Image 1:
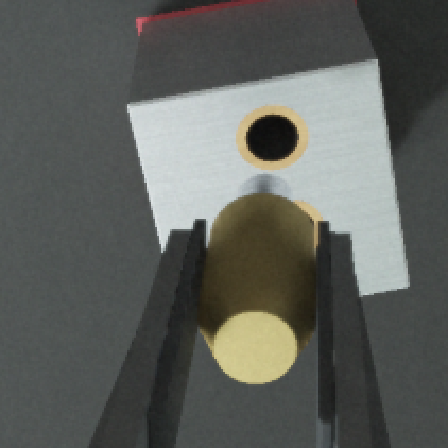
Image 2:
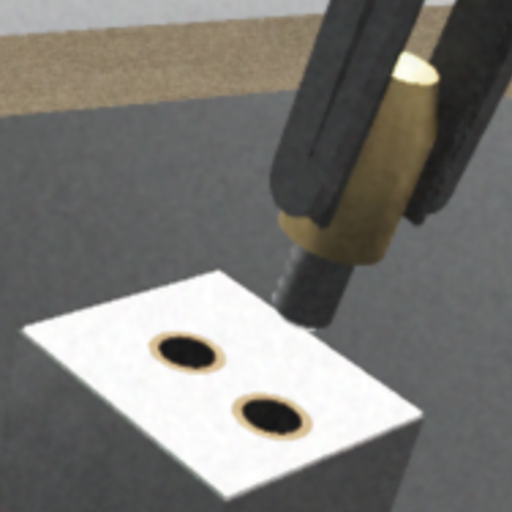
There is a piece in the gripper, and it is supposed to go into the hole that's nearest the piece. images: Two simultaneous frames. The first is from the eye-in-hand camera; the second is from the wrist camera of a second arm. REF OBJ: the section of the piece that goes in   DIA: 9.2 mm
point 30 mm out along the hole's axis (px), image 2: (322, 238)
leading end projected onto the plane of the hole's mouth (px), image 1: (261, 149)
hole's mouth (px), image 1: (272, 138)
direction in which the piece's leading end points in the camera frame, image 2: [-0.27, 0.76, 0.59]
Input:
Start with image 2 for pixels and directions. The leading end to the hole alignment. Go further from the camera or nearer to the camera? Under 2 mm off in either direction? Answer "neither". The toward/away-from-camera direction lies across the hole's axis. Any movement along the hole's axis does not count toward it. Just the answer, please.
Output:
nearer
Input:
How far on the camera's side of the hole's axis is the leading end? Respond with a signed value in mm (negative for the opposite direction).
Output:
-3
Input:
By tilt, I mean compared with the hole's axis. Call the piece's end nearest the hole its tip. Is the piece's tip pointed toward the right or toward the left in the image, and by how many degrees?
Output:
Toward the left, 6°
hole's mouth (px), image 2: (272, 416)
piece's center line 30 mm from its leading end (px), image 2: (374, 130)
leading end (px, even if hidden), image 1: (265, 195)
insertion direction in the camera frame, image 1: [-0.08, -0.32, 0.94]
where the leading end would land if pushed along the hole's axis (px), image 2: (274, 406)
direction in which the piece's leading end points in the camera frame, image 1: [0.00, -0.27, 0.96]
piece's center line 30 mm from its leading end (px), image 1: (258, 303)
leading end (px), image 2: (298, 318)
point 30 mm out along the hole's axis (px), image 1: (283, 234)
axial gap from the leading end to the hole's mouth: 15 mm
